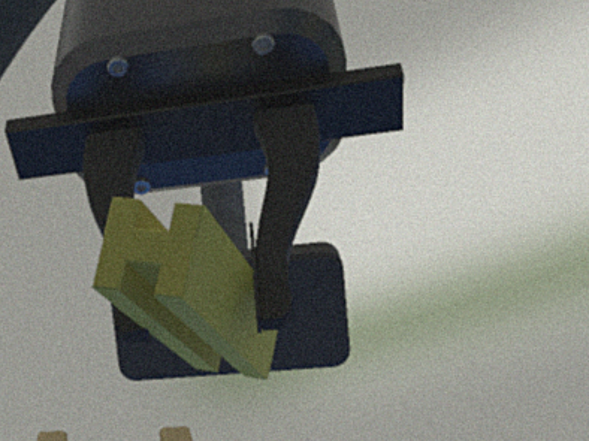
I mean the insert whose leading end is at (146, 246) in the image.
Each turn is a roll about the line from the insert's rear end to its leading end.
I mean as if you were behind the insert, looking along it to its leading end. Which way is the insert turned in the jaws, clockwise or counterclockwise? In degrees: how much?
counterclockwise, 16 degrees
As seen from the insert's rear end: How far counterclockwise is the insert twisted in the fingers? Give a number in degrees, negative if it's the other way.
16
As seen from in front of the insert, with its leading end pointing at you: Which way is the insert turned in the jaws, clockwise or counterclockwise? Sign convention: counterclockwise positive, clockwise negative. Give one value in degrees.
-16
